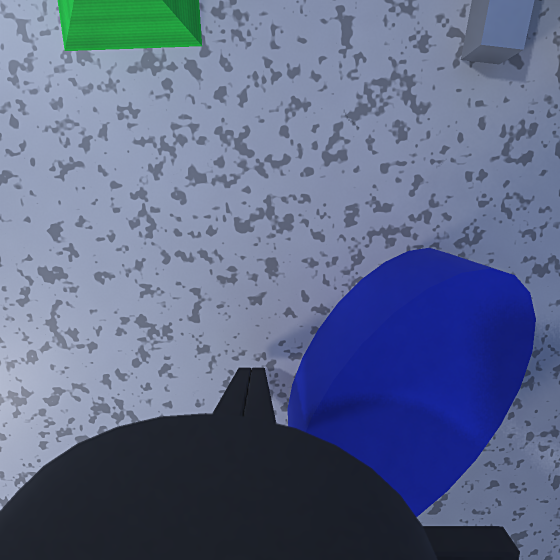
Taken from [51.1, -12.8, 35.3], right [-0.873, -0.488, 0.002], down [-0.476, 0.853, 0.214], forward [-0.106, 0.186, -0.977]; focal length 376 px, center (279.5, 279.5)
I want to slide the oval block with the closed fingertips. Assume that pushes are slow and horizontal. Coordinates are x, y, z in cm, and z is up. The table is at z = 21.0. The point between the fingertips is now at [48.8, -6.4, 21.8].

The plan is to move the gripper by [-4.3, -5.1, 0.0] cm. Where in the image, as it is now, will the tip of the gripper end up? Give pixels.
[416, 313]

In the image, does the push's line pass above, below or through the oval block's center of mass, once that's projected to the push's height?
Above it

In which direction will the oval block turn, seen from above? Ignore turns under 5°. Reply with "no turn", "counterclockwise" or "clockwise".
clockwise

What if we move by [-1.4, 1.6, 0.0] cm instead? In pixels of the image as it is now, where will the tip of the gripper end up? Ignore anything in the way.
[262, 420]

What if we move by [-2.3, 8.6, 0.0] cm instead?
[205, 554]

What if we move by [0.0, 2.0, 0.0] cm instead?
[227, 413]

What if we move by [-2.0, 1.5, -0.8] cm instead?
[278, 415]

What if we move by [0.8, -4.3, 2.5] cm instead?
[290, 281]

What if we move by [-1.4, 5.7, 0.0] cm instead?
[216, 497]
